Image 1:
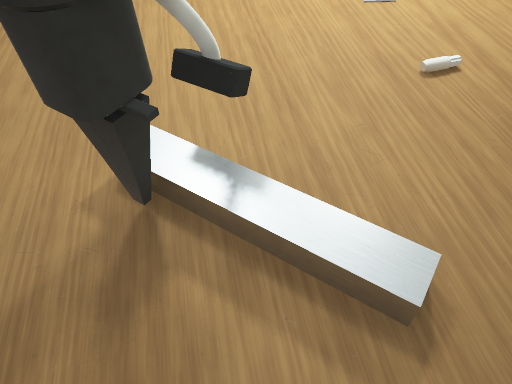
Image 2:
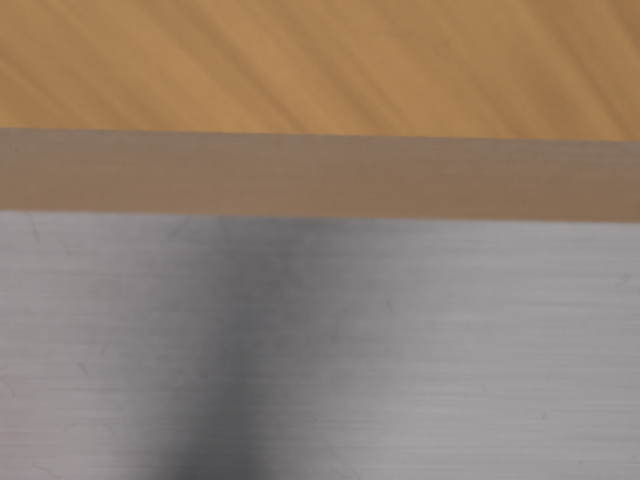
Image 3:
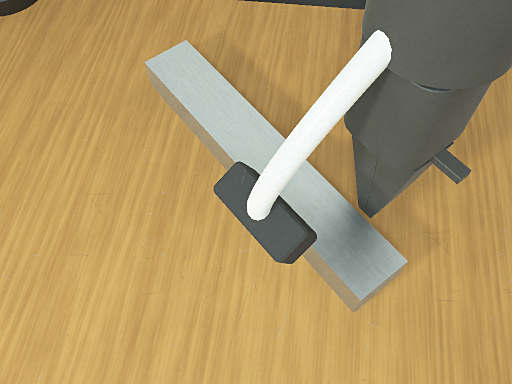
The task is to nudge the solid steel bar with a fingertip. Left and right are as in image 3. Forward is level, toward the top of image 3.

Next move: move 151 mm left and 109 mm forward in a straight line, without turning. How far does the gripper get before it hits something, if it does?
About 40 mm
